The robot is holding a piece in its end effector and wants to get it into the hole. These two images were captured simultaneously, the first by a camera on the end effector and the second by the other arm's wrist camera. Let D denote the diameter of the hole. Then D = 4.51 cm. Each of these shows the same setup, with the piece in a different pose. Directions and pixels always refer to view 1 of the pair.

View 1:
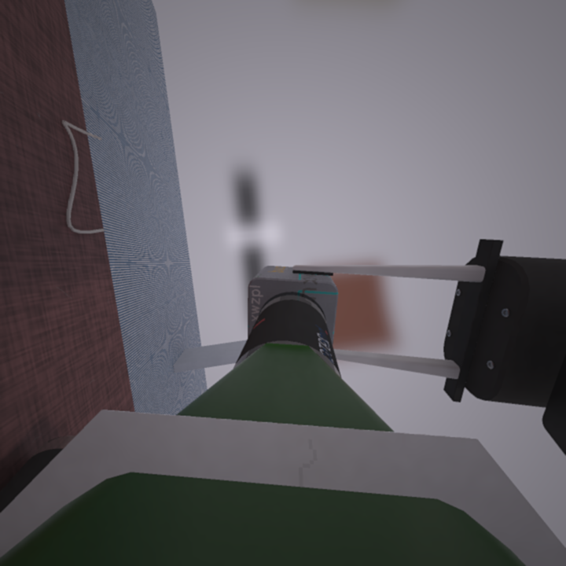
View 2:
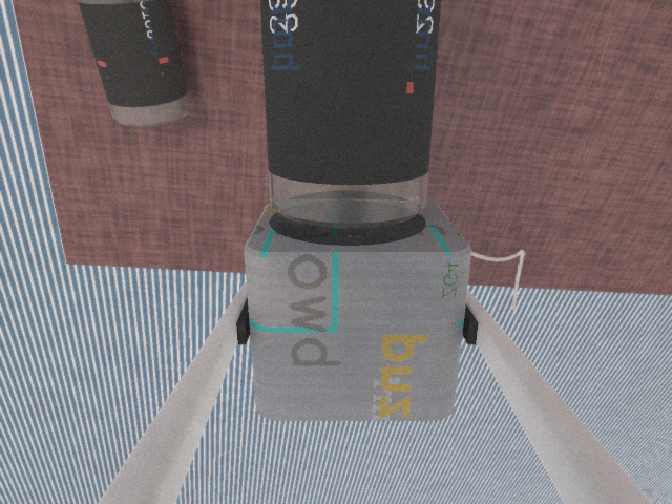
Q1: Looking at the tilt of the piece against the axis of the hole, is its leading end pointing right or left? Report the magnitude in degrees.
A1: 0°
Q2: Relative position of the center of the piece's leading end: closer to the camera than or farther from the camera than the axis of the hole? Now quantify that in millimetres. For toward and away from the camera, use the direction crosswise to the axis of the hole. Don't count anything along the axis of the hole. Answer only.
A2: 0.0 mm
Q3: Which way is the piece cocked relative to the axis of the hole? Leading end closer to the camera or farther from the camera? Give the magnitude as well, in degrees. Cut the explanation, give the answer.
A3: 0°
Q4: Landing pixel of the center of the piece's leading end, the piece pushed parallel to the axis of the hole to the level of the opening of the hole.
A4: (291, 324)
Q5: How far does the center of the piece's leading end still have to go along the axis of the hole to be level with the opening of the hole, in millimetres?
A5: 3.7 mm

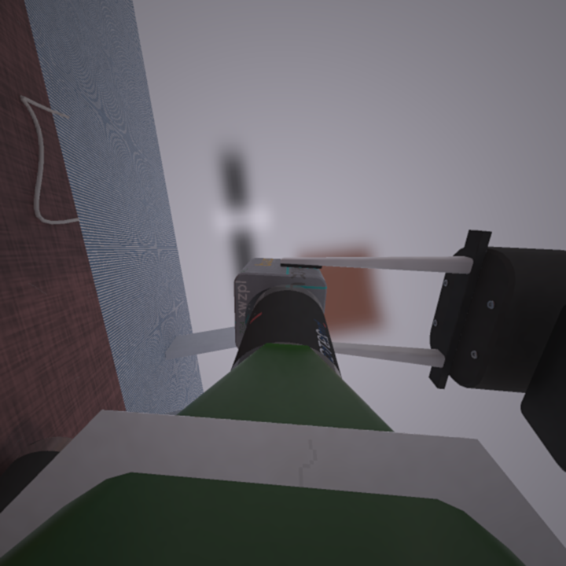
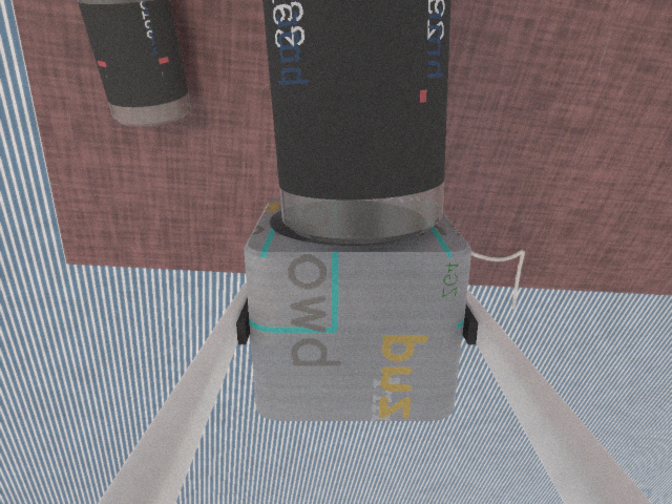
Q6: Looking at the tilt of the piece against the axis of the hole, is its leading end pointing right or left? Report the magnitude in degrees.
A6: 0°
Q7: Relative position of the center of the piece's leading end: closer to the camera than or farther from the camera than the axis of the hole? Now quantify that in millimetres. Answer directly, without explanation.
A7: Closer, 4.0 mm
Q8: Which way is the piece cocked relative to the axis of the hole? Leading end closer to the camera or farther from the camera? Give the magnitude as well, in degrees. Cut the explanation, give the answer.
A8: Closer, 3°
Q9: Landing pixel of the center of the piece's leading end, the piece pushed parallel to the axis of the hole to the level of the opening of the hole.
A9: (287, 315)
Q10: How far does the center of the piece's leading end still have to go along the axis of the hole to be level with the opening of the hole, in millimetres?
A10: 1.3 mm

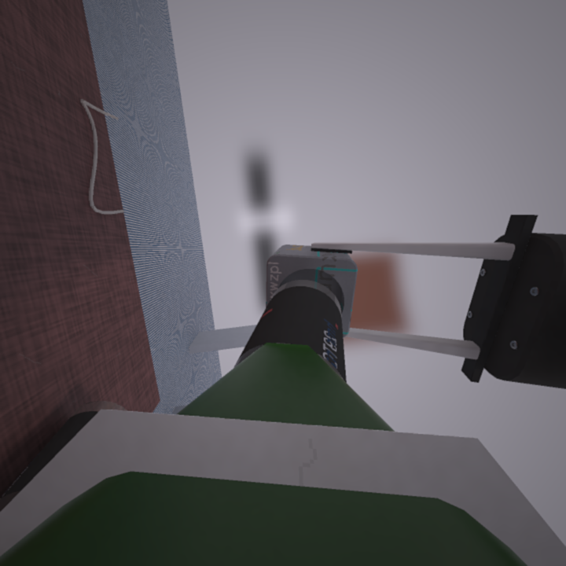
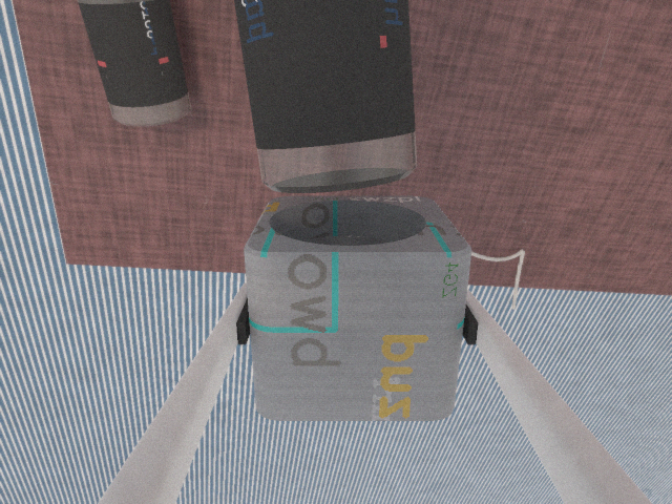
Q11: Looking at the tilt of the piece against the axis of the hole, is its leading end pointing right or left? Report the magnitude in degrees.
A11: Right, 3°
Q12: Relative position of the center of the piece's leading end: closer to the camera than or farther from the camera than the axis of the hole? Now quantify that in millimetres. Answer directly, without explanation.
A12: Farther, 2.2 mm
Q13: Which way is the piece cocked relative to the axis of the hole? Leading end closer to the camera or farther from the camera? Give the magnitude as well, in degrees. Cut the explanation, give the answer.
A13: Closer, 6°
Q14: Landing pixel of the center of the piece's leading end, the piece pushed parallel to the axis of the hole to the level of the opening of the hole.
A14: (305, 304)
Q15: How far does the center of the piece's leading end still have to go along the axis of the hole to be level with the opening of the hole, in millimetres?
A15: 11.2 mm

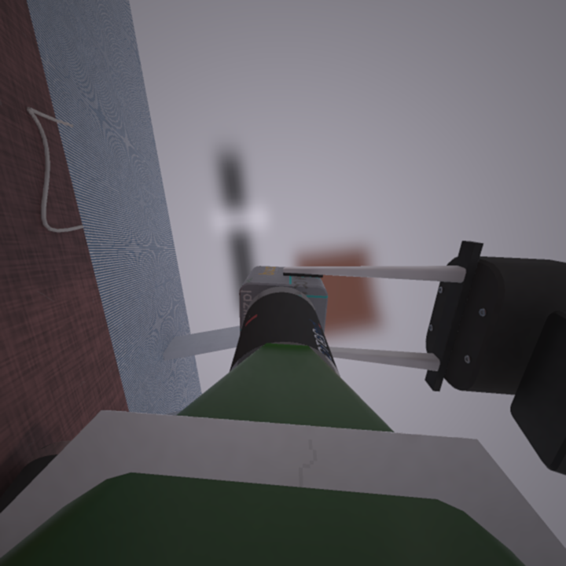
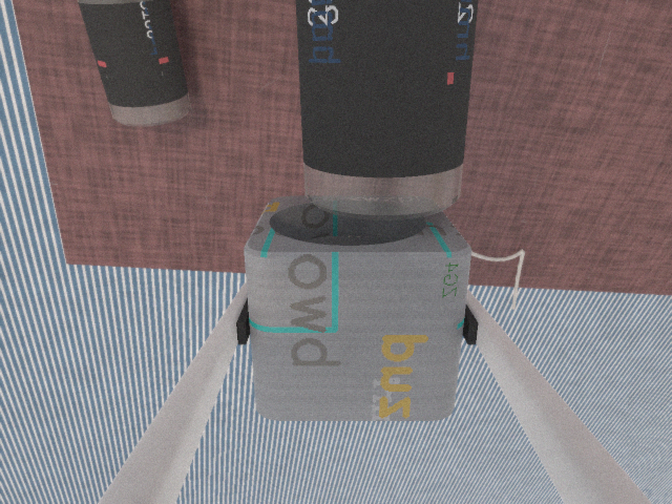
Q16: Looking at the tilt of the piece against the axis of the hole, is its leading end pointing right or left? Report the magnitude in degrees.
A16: Left, 3°
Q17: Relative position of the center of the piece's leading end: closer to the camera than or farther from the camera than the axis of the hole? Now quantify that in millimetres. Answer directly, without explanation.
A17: Closer, 9.7 mm
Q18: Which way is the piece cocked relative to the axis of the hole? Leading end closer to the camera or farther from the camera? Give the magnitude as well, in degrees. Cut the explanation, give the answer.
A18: Closer, 1°
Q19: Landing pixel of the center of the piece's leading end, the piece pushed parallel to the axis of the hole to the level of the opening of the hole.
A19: (281, 314)
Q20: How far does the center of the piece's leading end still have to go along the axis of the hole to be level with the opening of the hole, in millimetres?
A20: 6.3 mm

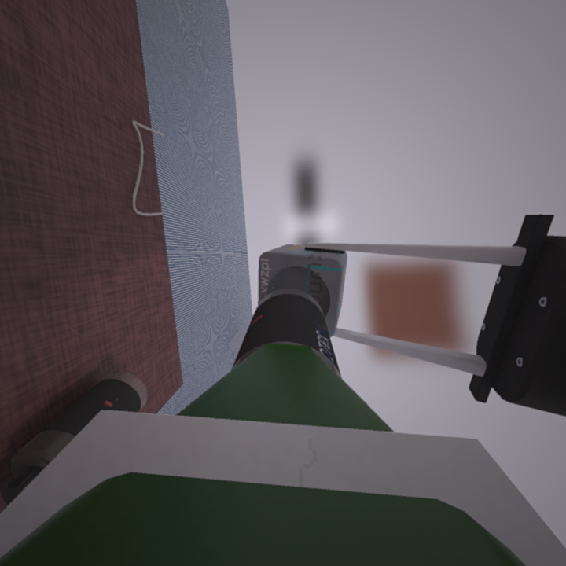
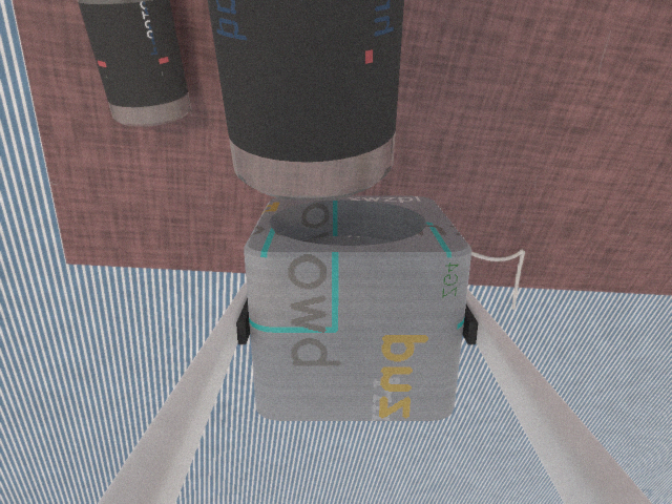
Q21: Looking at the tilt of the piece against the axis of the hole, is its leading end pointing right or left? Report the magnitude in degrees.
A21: Left, 16°
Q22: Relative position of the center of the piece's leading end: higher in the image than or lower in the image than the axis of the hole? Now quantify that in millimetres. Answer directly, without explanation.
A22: Lower, 9.5 mm
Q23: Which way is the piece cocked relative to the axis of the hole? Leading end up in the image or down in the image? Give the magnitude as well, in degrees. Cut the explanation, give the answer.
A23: Up, 1°
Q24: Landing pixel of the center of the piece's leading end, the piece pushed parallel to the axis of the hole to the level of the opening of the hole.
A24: (295, 311)
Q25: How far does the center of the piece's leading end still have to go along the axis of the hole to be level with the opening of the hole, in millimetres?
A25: 15.6 mm
